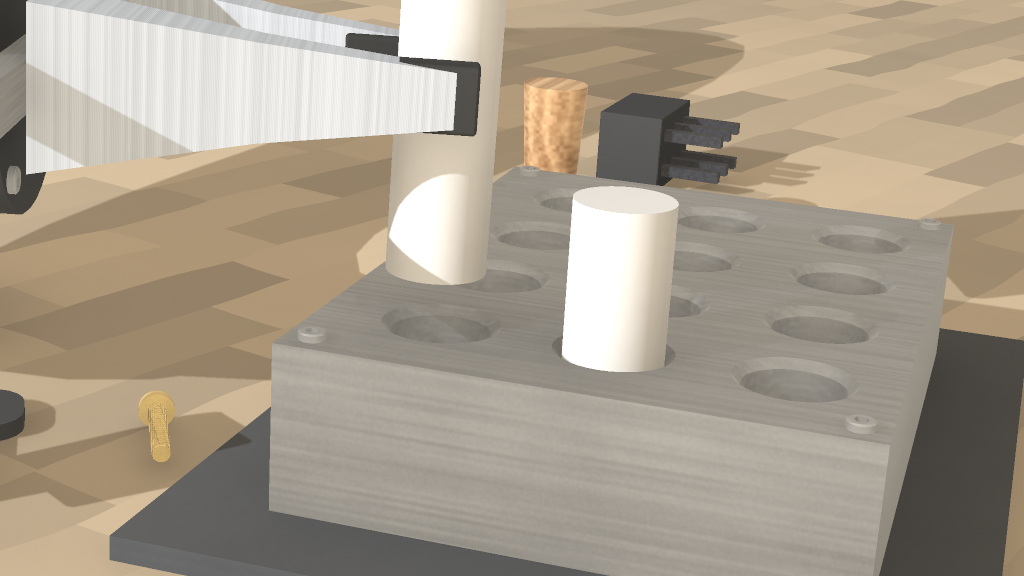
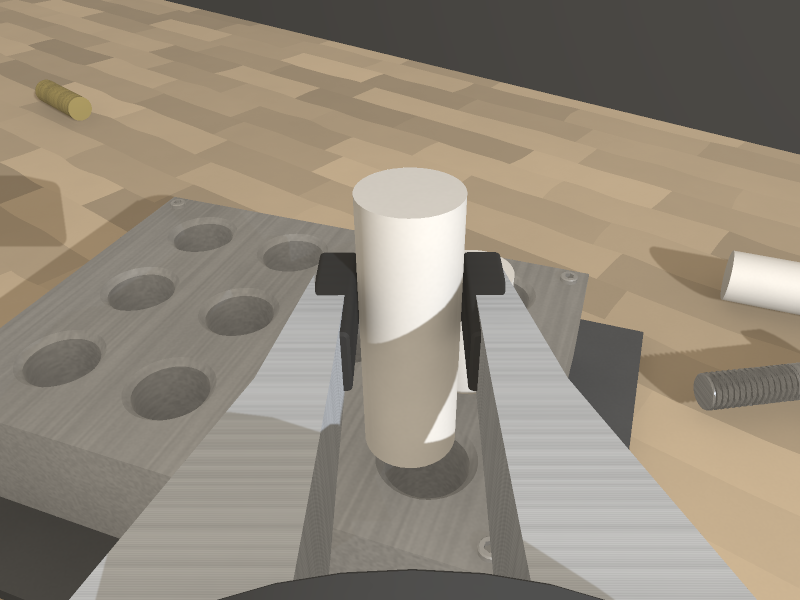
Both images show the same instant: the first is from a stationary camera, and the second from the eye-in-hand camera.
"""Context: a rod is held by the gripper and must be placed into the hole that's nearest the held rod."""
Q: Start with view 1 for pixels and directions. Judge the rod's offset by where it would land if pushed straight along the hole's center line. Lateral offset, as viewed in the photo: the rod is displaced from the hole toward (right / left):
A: Left
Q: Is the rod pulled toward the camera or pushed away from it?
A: pushed
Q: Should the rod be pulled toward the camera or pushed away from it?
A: pulled
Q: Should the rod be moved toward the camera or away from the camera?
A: toward the camera
